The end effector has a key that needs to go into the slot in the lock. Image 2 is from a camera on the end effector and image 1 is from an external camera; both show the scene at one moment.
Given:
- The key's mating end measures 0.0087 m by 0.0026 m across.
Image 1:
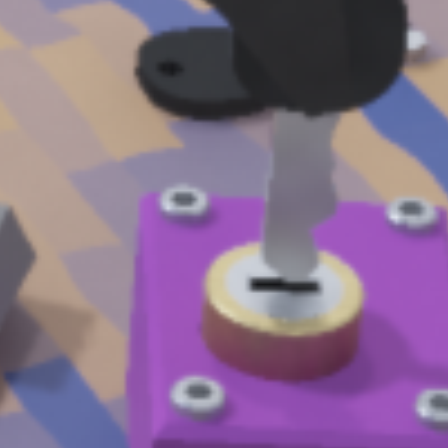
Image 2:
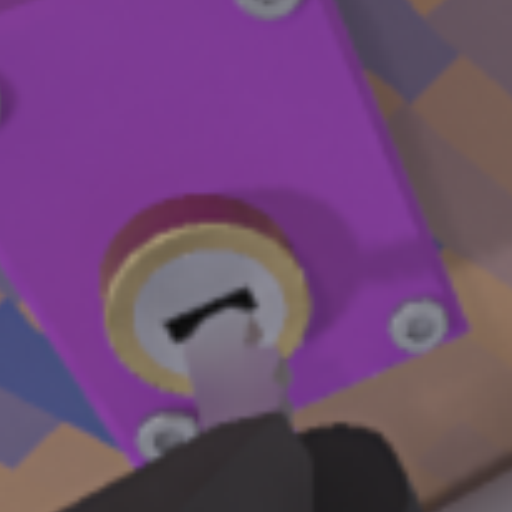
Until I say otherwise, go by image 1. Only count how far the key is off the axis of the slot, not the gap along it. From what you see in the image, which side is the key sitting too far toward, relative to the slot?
The right
